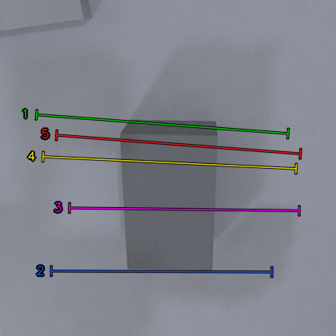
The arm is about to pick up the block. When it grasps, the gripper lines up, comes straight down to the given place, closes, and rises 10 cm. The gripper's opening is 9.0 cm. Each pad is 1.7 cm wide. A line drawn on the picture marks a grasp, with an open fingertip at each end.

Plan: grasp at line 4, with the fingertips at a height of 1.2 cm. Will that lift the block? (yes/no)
yes
